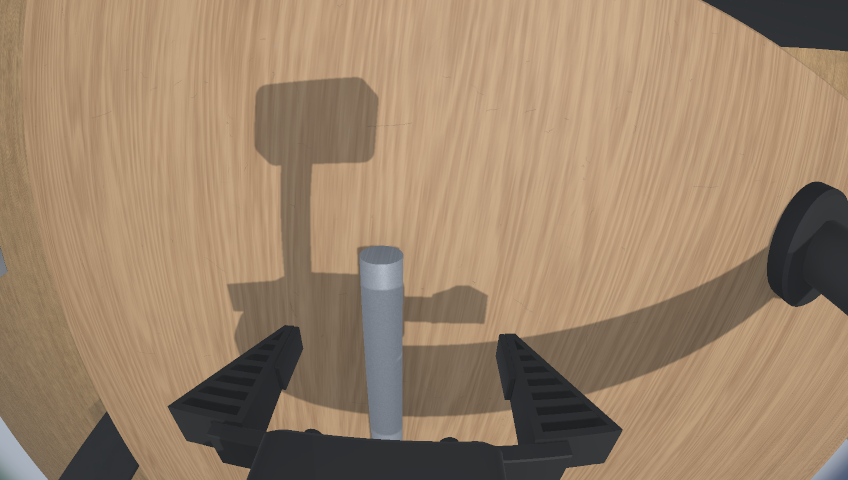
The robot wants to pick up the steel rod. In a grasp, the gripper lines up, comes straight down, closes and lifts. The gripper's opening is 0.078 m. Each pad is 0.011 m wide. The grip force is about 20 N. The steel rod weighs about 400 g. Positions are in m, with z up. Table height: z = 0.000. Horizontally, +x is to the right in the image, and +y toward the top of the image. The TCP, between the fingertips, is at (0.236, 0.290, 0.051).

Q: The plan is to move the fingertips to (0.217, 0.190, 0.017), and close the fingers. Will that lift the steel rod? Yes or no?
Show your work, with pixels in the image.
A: Open fingertips: (316, 426) and (440, 433)
Their height above the table: 0.017 m
Way in: clear.
The fingers overlap it by 0.003 m from their tips.
They meet a corner or a slope.
That's too steep for friction to hold.
Answer: No

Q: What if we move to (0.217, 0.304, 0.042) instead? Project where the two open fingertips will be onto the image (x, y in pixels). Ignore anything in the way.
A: (258, 296) and (447, 305)

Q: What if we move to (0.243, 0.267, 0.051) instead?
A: (325, 379) and (506, 385)
